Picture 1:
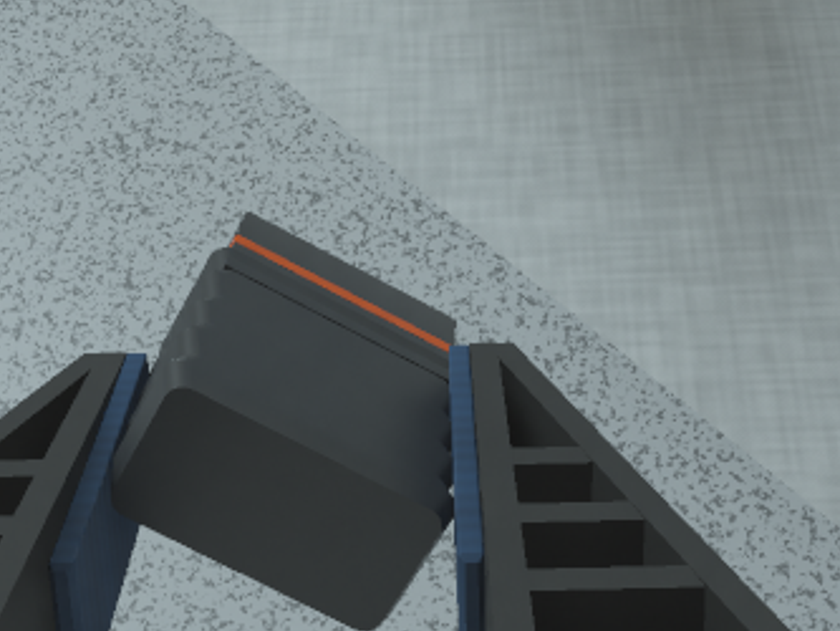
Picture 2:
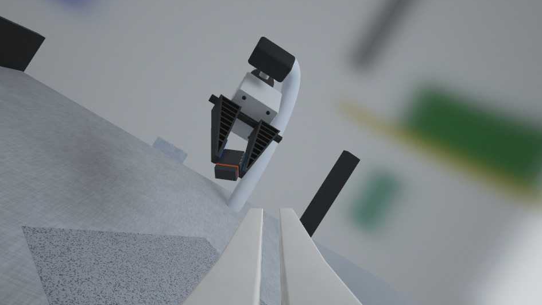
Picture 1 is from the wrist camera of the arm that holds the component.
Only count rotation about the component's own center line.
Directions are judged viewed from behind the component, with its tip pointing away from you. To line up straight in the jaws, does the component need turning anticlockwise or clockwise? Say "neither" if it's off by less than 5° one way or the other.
Anticlockwise
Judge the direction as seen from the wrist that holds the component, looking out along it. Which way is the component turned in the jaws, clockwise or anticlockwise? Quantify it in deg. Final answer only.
30° clockwise
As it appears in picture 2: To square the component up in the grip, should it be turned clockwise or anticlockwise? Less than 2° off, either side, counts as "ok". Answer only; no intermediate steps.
Clockwise
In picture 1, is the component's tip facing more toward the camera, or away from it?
Away
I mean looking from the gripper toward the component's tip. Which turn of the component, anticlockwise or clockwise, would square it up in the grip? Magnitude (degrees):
30° anticlockwise
